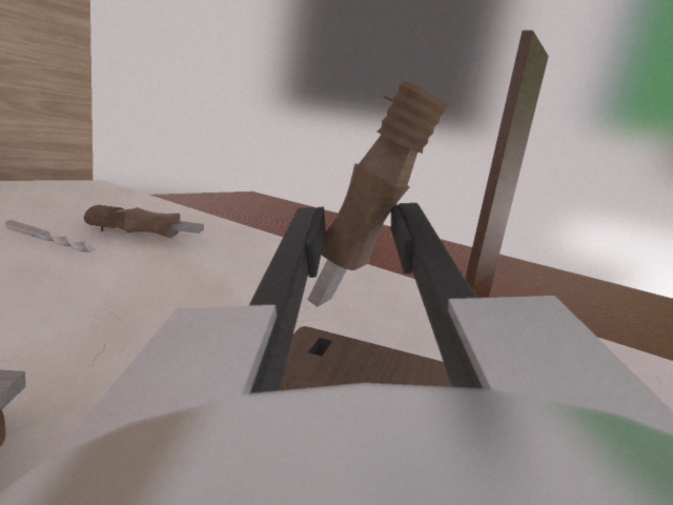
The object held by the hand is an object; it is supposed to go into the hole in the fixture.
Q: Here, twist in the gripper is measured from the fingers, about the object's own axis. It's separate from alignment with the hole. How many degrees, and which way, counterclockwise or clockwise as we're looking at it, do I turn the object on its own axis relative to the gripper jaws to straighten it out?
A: 24 degrees counterclockwise
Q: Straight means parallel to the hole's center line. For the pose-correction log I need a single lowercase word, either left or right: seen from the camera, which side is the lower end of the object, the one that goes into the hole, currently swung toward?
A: left
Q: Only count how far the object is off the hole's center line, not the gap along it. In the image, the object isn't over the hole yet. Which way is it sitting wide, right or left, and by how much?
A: Left, 3 mm
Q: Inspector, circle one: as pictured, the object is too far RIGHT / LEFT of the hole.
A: Left
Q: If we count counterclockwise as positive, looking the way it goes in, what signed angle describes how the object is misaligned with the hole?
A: -9°
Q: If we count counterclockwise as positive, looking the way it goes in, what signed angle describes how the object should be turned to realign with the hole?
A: 9°
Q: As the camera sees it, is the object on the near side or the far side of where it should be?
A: the far side
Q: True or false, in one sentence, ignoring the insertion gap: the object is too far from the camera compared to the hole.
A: True, it is too far from the camera.
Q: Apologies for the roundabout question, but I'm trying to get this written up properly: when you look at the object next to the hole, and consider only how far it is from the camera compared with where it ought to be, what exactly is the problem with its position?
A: It's too far from the camera
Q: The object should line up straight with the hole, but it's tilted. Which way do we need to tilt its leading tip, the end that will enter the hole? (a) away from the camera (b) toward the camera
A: b
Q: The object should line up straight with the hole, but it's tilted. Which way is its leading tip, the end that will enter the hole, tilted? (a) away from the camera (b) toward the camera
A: a
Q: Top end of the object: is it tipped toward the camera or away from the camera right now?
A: toward
